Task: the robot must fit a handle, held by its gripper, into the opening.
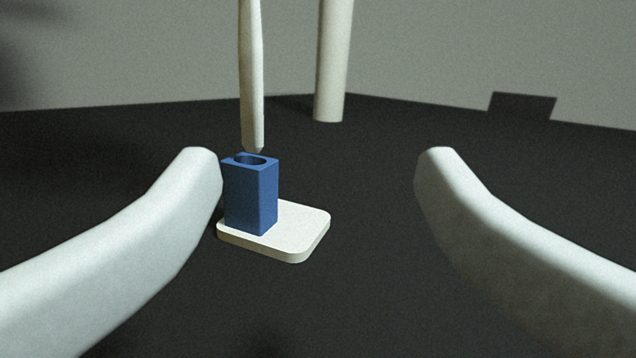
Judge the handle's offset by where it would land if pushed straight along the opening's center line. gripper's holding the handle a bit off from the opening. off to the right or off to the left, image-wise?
to the right
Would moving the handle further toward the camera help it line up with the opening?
No
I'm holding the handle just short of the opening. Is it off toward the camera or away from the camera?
It's off toward the camera.
